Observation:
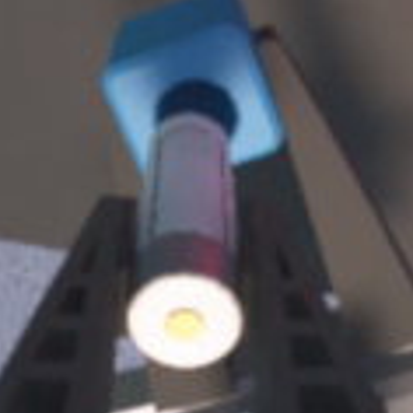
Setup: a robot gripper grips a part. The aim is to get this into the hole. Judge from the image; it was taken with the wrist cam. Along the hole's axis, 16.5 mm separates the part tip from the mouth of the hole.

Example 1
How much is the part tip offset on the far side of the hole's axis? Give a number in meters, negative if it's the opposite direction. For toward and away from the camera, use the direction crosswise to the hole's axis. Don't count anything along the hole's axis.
+0.001

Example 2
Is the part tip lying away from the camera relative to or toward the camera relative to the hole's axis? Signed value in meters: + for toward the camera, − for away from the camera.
-0.001

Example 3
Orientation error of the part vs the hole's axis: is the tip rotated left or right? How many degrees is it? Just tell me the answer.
0 degrees
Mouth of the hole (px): (196, 119)
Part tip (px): (188, 151)
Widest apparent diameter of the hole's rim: 83 px
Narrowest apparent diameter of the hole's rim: 76 px
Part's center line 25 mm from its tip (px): (187, 204)
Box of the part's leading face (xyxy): [148, 113, 229, 187]
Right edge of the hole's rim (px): (237, 119)
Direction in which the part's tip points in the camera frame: [0.01, -0.46, 0.89]
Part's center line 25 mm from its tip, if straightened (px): (187, 204)
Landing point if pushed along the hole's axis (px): (189, 122)
